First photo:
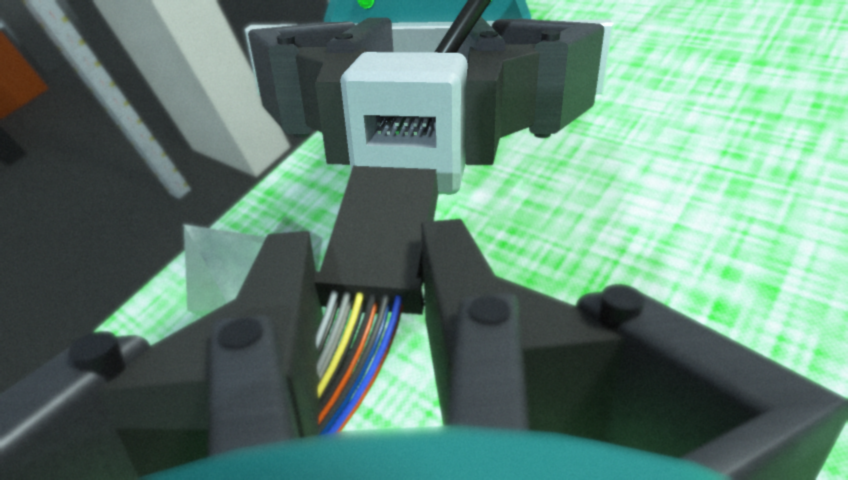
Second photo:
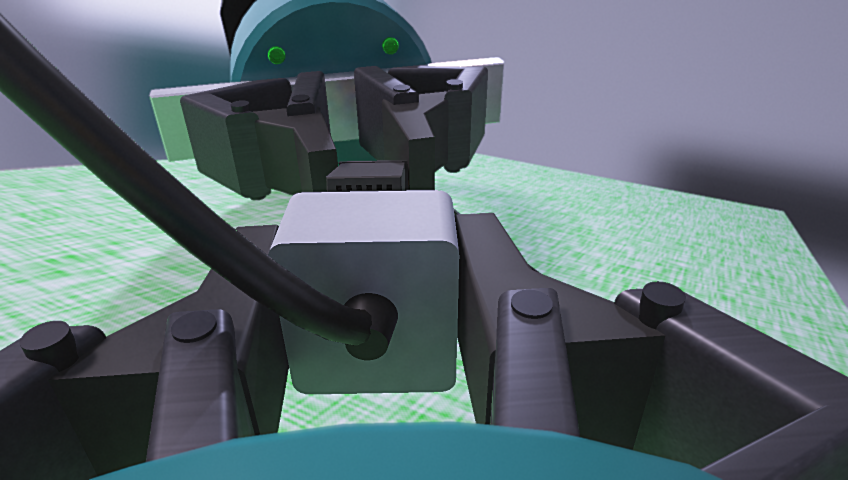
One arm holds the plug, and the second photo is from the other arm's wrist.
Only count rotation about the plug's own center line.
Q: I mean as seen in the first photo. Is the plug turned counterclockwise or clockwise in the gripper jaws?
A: Counterclockwise

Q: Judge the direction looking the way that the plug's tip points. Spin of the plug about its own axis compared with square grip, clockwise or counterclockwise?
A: Counterclockwise

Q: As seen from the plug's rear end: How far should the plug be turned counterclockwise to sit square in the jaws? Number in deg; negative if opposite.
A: -4.9

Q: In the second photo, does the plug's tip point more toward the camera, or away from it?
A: Toward
